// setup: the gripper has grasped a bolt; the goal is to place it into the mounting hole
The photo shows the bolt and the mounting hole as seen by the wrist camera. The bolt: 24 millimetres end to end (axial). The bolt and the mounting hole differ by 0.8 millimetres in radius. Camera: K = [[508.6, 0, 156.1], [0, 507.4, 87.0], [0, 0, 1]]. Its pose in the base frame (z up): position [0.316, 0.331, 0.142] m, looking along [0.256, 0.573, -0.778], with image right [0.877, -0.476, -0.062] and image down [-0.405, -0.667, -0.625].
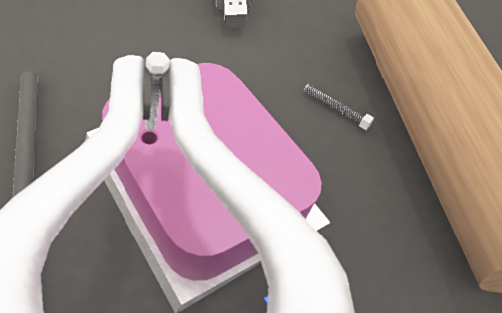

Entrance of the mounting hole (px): (149, 136)
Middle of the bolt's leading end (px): (150, 126)
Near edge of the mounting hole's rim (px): (149, 143)
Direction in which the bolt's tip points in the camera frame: [-0.08, 0.72, 0.69]
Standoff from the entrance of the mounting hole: 11.7 mm
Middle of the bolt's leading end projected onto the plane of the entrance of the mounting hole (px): (149, 152)
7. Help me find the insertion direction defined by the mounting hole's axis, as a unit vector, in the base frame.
[-0.10, 0.00, -0.99]
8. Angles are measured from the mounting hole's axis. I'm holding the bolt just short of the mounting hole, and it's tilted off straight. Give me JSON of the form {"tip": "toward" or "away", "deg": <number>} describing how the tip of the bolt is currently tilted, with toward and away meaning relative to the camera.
{"tip": "toward", "deg": 5}
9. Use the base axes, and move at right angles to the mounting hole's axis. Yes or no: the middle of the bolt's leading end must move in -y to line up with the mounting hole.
No
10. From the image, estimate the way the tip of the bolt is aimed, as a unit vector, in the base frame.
[-0.19, -0.05, -0.98]
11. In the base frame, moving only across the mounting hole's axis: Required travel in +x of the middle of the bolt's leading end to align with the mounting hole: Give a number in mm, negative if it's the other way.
2.4
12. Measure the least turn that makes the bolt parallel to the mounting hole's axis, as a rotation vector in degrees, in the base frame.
[3, -5, 0]
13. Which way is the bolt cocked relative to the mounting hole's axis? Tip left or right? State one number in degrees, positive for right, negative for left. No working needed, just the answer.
-3
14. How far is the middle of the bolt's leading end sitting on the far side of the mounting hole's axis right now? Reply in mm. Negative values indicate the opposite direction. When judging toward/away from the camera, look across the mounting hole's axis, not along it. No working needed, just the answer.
-5.3
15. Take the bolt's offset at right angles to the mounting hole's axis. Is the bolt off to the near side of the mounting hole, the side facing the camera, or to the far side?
near
